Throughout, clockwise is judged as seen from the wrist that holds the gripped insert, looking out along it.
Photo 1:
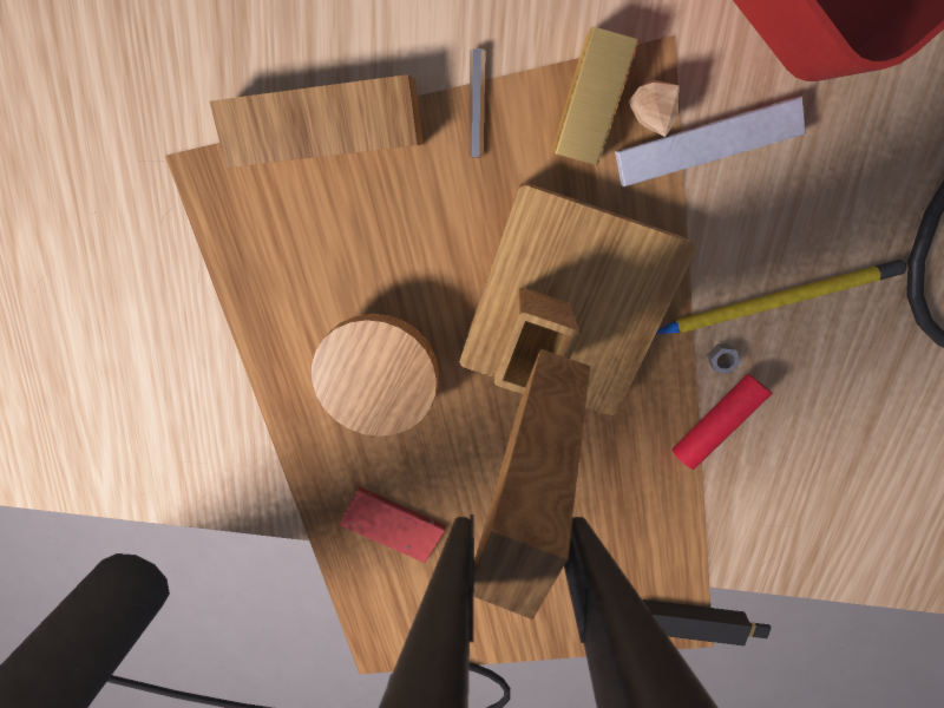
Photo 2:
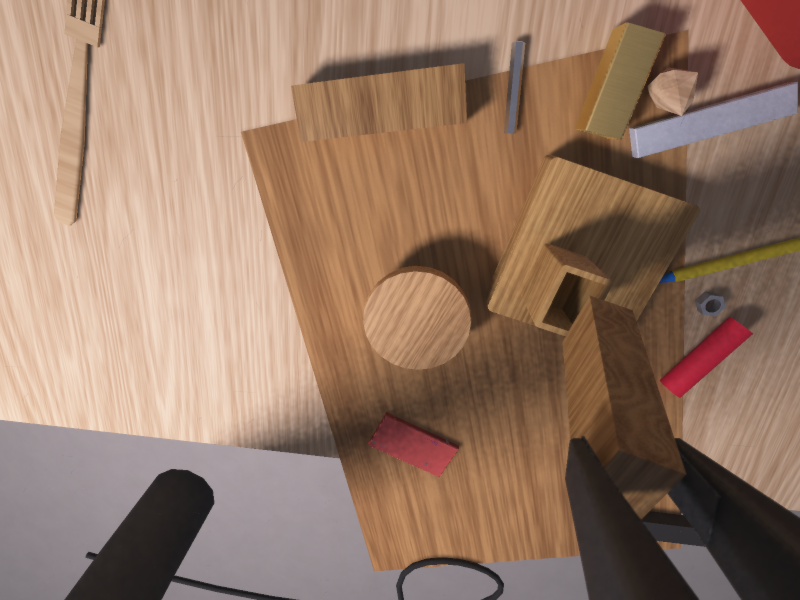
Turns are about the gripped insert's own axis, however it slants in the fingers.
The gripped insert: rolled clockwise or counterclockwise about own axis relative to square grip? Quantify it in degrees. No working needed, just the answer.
clockwise, 15°
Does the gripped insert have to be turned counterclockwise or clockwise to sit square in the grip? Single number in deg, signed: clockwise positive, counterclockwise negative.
-15
